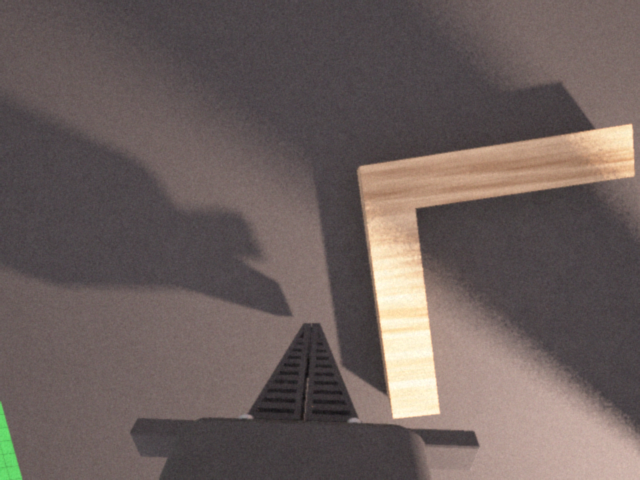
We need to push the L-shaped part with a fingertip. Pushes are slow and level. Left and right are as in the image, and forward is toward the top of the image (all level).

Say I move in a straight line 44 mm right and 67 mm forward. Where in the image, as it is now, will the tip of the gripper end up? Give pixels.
(409, 188)

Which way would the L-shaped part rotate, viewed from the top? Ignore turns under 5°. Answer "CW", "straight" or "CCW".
CW

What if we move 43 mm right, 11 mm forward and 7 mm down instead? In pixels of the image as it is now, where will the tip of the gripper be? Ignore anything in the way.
(402, 307)
